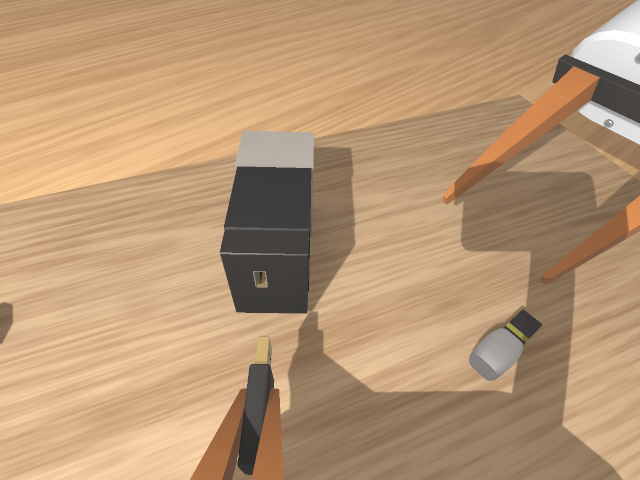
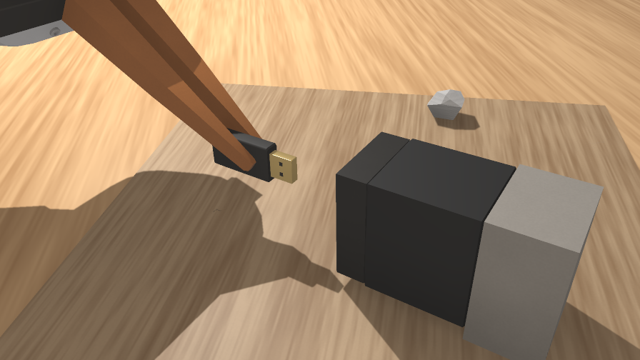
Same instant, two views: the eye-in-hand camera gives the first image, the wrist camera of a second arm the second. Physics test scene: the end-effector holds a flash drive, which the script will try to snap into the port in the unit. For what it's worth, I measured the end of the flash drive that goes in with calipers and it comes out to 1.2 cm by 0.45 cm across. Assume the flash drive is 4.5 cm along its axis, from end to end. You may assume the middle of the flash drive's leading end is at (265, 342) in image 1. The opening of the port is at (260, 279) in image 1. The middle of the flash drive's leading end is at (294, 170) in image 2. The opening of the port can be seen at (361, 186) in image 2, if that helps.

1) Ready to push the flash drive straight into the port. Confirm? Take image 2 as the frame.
No. Move the flash drive 3 mm up in the image and 4 mm away from the camera. Then guide it straight in.
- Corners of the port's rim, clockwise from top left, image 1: (253, 271), (265, 271), (267, 287), (256, 286)
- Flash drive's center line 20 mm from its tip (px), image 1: (260, 393)
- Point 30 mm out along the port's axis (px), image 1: (253, 340)
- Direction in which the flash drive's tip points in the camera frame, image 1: [0.00, -0.76, 0.64]
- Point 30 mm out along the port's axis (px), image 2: (303, 166)
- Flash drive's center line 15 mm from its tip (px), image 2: (267, 161)
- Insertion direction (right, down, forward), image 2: [0.84, 0.29, -0.45]
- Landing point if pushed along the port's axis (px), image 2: (356, 191)
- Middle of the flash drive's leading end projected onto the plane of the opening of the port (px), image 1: (271, 279)
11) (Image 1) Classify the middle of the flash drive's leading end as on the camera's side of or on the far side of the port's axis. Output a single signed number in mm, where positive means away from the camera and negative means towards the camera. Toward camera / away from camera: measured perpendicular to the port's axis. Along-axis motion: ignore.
-1
